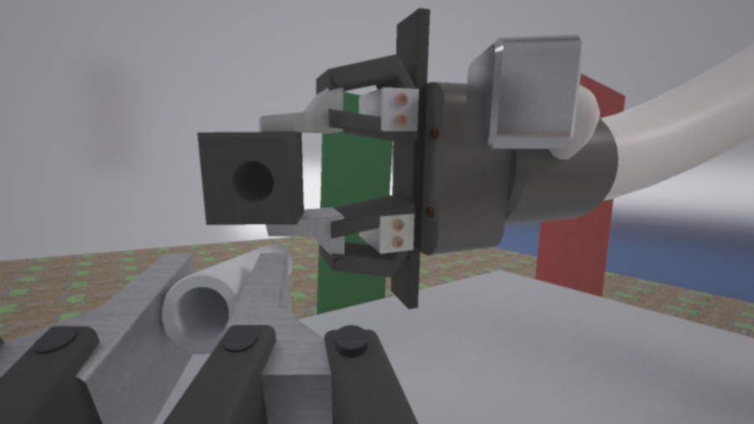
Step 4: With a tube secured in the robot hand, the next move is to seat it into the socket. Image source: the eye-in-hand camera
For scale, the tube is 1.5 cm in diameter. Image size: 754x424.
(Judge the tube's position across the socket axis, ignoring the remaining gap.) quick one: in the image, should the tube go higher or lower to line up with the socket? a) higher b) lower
a
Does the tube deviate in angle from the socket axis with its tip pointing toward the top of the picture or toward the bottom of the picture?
down
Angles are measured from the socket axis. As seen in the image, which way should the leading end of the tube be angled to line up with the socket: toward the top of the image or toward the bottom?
top
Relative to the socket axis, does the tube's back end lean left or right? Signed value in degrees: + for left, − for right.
-1
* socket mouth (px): (253, 181)
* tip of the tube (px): (272, 264)
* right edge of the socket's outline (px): (273, 181)
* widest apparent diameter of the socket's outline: 43 px
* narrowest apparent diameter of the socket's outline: 40 px
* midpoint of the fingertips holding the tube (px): (232, 293)
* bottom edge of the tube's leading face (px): (272, 285)
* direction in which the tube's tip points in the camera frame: [-0.03, 0.03, 1.00]
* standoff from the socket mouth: 7.1 mm
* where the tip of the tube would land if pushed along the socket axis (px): (276, 258)
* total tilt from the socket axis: 13°
